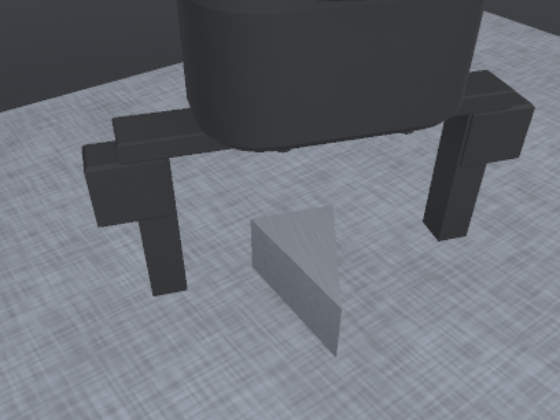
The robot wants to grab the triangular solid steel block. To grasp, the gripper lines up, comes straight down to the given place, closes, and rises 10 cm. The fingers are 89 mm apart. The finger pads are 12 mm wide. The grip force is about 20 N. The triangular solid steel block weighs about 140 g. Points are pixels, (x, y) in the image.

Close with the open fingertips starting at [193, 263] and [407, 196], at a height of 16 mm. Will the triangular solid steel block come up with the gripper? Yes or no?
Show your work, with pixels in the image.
Way in: clear.
The fingers overlap it by 7 mm from their tips.
Width at the pads: 29 mm
Once gripped, the pads press on it head-on.
Weight: about 140 g
Center of mass: [305, 265], 14 mm horizontally from the middle of where it's gripped
The pads can hold that.
Answer: Yes
